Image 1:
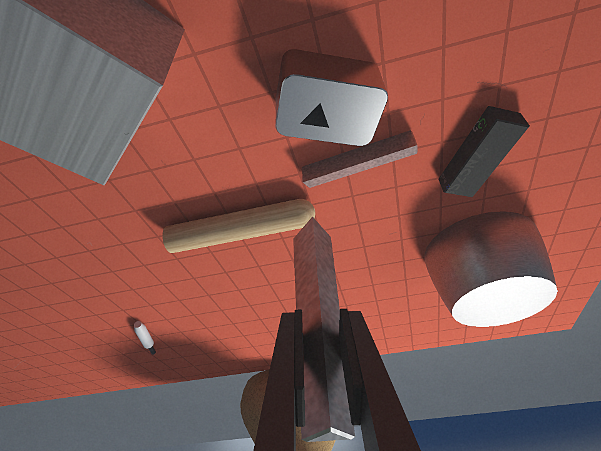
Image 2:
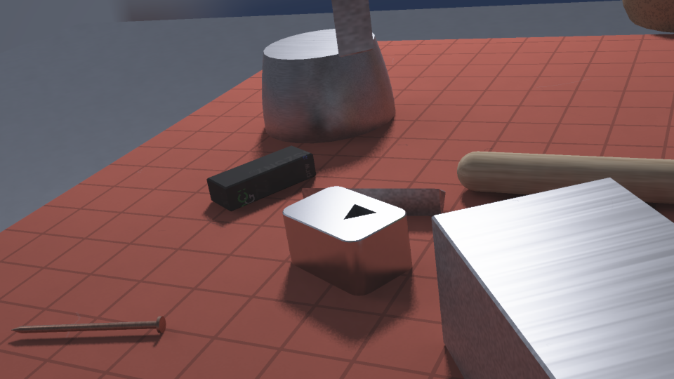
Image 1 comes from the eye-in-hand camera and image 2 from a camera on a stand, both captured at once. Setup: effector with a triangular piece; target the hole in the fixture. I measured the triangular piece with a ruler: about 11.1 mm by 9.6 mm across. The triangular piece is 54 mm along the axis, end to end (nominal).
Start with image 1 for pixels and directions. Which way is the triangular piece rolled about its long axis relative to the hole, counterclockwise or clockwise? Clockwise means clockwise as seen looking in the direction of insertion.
Counterclockwise
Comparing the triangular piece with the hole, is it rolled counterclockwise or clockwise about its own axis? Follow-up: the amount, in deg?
11 degrees counterclockwise
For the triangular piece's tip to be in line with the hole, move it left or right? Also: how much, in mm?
4.6 mm right
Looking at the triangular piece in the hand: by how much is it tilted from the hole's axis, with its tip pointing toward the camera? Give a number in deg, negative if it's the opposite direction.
1
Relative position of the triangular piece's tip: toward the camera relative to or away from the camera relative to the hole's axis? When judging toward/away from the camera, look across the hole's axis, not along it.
Away
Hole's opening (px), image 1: (316, 118)
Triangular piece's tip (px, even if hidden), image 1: (312, 229)
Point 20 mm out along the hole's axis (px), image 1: (320, 151)
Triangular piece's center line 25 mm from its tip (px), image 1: (318, 308)
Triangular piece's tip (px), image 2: (352, 52)
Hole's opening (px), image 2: (358, 212)
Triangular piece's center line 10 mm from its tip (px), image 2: (348, 18)
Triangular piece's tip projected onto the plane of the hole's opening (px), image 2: (373, 211)
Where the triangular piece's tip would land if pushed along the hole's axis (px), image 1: (304, 123)
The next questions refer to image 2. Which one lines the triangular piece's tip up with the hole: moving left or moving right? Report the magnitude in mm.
4.8 mm left
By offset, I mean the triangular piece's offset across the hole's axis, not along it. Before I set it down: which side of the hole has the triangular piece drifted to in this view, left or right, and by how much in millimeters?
Right, 4.8 millimeters
